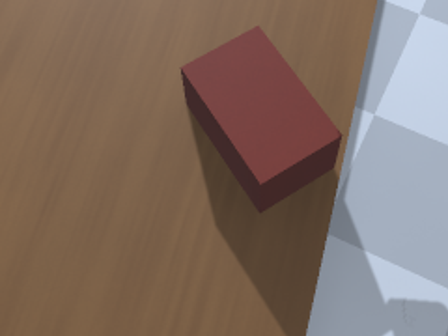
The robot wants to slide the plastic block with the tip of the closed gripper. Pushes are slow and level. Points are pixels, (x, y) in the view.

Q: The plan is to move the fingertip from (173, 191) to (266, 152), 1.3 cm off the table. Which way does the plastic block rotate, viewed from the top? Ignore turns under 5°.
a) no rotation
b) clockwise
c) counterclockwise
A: c
